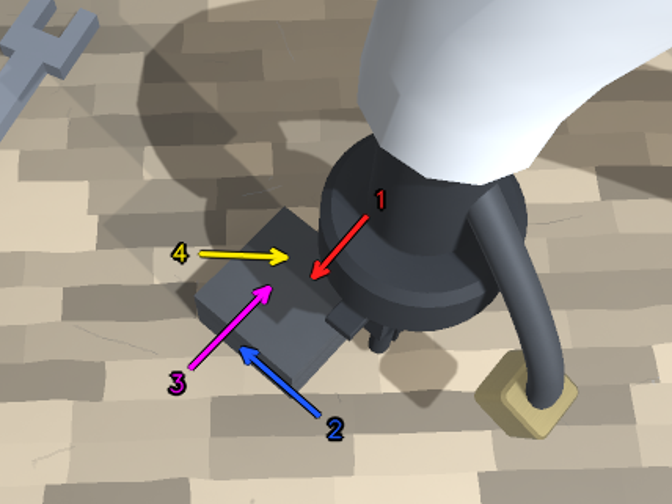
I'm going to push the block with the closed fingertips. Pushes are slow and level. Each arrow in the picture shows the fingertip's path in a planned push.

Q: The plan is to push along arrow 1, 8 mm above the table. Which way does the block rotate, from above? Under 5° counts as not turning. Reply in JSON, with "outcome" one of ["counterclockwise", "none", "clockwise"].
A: {"outcome": "none"}
